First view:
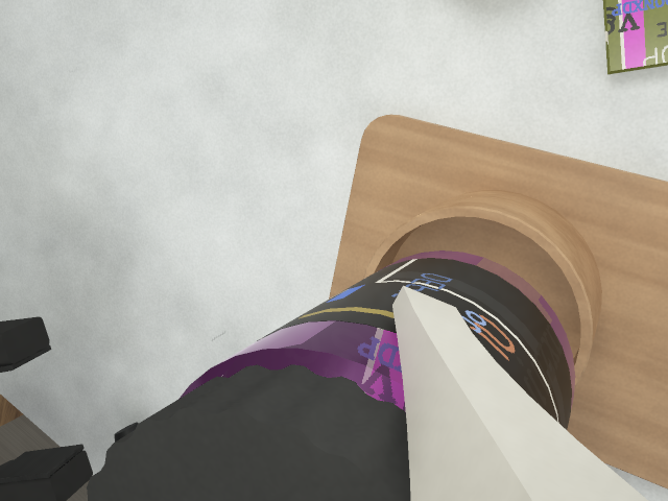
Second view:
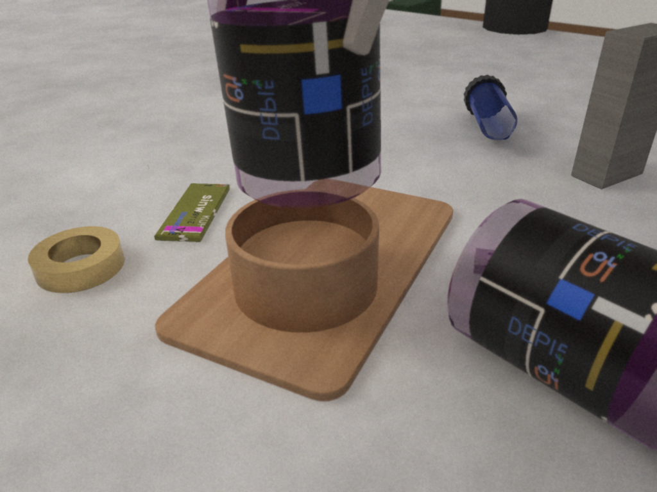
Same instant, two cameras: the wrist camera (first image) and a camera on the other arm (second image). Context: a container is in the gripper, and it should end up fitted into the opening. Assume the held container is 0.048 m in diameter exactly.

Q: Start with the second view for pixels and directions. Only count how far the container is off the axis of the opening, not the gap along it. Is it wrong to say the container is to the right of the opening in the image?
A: No
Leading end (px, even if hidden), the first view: (451, 364)
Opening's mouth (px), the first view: (466, 322)
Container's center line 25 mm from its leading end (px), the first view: (414, 413)
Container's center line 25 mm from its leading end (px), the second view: (303, 104)
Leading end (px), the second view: (309, 177)
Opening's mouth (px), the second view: (302, 223)
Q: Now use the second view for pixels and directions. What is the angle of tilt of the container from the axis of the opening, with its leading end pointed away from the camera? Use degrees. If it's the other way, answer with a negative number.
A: -2
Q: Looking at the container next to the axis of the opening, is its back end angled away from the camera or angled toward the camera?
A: Away
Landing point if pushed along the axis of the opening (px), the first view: (472, 335)
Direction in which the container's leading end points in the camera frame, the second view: [0.05, 0.85, 0.52]
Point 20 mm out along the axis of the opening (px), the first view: (440, 354)
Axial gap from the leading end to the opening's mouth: 17.4 mm
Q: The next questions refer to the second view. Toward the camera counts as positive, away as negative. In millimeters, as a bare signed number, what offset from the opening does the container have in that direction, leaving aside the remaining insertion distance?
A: -0.6
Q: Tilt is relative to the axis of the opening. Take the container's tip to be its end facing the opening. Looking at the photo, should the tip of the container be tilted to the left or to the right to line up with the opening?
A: To the left.
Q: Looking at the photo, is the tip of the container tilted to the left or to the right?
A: To the right.
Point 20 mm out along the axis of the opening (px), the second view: (299, 172)
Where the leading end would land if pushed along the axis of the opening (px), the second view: (311, 222)
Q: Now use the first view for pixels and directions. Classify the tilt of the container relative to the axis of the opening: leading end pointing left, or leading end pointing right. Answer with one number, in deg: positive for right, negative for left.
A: -1
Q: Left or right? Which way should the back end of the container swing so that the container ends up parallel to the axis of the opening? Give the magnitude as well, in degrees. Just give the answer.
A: 1° left
